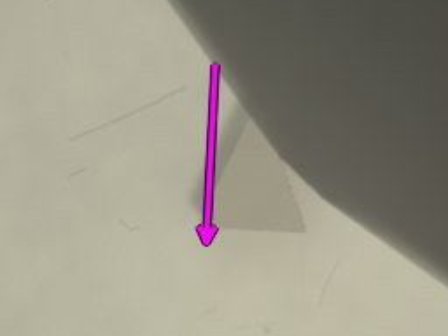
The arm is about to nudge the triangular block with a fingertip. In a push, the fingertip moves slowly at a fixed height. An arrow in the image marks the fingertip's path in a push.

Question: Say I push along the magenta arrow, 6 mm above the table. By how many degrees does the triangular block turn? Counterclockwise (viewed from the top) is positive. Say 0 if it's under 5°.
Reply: 19
